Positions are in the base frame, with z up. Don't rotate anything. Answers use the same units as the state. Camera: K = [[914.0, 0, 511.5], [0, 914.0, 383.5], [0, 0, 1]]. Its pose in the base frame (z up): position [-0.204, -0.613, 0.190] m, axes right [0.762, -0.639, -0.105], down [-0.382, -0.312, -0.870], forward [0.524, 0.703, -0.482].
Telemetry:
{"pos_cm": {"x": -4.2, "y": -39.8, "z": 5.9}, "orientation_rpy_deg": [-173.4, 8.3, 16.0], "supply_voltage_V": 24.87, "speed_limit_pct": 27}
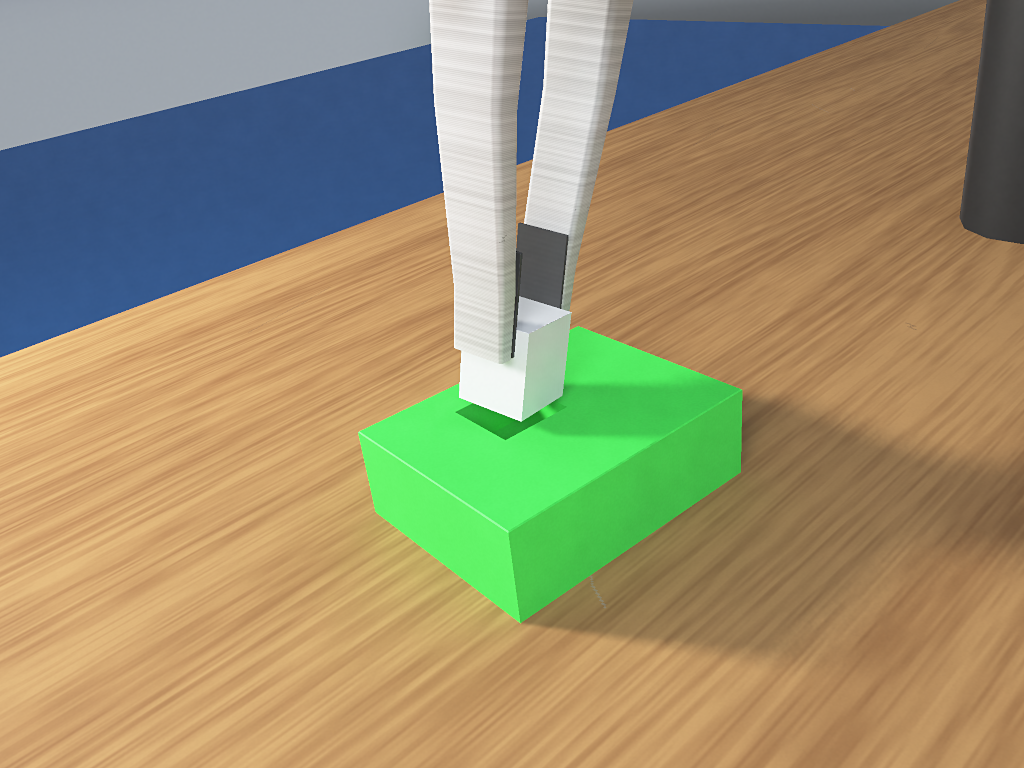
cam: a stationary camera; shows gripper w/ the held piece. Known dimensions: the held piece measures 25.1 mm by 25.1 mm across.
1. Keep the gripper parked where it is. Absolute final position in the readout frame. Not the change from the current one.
{"x": -4.2, "y": -39.8, "z": 5.9}

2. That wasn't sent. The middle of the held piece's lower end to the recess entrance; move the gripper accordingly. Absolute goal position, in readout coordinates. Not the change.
{"x": -4.3, "y": -39.8, "z": 5.5}
